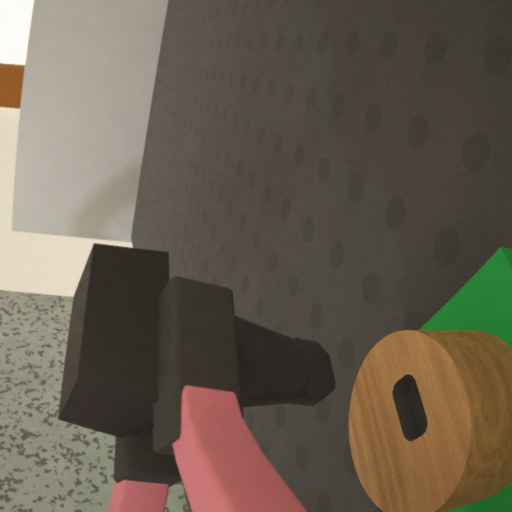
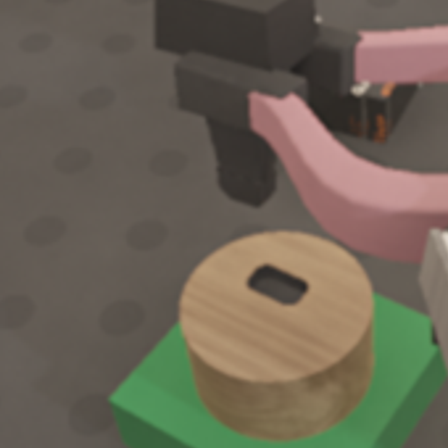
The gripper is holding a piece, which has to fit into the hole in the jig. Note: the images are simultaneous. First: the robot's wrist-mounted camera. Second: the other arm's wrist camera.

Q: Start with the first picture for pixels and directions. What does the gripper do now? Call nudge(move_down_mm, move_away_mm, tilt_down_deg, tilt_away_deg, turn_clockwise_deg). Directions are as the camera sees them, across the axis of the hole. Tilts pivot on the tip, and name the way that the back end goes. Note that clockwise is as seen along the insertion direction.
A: nudge(9.0, -0.4, 7, 7, 2)
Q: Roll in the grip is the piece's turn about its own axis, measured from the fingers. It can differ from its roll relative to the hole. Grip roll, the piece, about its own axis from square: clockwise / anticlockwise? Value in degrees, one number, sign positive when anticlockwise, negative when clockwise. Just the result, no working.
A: 1.7
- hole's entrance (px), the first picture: [409, 407]
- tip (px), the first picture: [325, 375]
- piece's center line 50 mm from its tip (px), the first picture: [104, 337]
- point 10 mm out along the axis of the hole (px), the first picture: [377, 410]
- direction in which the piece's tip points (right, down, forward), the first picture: [0.93, 0.24, 0.27]
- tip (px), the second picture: [248, 198]
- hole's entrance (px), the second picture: [277, 284]
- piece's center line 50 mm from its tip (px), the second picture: [234, 8]
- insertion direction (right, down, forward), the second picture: [0.05, 0.71, 0.70]
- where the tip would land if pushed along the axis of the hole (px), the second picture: [257, 264]
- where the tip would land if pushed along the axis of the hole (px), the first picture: [407, 371]
